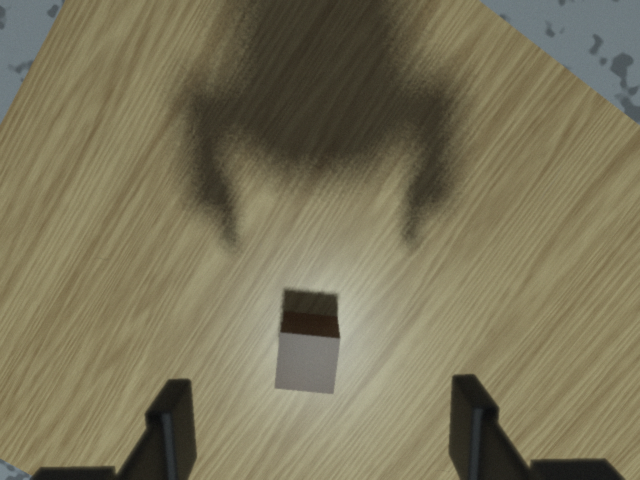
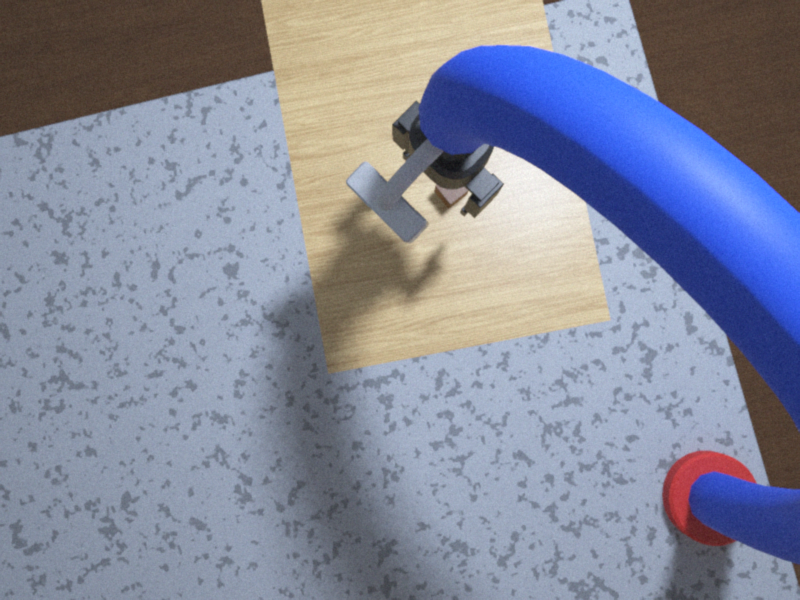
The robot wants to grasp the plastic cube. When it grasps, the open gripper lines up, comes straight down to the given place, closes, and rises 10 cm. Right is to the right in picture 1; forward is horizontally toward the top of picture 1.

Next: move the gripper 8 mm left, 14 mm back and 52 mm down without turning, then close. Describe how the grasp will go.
The fingers miss it, and close on air.
